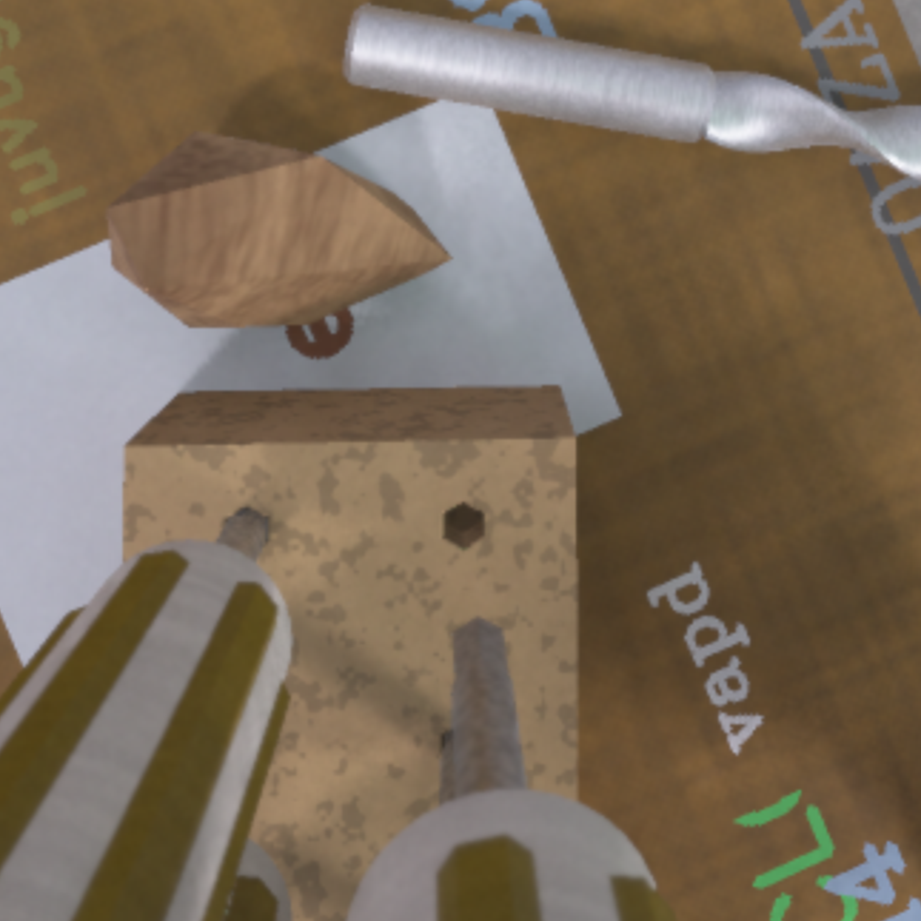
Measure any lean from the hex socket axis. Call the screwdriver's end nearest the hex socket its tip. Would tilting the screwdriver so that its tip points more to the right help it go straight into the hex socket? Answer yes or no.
yes

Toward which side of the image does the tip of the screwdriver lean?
Left

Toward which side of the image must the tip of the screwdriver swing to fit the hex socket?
Right

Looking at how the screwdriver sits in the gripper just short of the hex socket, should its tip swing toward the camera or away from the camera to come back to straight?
Its tip should swing 4° away from the camera.

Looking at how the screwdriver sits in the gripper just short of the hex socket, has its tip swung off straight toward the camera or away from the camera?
Its tip has swung 4° toward the camera.

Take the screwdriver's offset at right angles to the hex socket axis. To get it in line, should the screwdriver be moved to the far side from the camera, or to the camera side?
To the far side from the camera, 2.9 mm.

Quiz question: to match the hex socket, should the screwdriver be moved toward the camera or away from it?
Away from it

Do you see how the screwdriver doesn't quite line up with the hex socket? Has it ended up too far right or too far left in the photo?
It's ended up too far right.
